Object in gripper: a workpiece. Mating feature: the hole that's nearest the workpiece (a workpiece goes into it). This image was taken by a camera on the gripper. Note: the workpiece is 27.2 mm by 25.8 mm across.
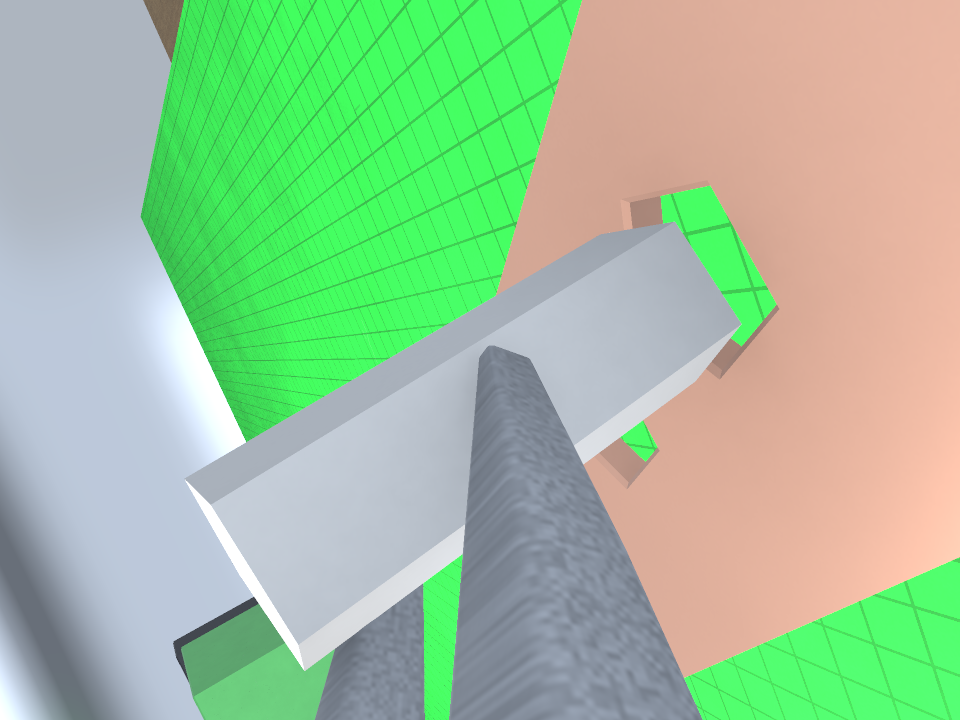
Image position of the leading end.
(663, 298)

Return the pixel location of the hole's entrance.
(687, 277)

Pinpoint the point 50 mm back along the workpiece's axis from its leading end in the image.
(390, 479)

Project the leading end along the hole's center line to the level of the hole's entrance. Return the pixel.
(689, 285)

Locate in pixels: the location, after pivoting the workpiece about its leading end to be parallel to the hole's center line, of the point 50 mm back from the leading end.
(369, 448)

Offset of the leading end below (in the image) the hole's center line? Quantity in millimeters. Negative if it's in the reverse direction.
1.2

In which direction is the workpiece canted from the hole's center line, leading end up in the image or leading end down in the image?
Up

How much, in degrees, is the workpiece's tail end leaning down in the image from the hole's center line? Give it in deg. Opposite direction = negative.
5

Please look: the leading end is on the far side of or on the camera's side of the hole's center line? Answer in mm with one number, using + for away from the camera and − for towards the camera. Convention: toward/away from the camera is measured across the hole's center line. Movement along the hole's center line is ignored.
0.5

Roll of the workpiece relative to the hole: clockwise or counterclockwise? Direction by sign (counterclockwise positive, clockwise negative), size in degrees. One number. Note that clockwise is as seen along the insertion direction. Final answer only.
0

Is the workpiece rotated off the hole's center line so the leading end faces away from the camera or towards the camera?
Away

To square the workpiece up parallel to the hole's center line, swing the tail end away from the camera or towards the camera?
Away
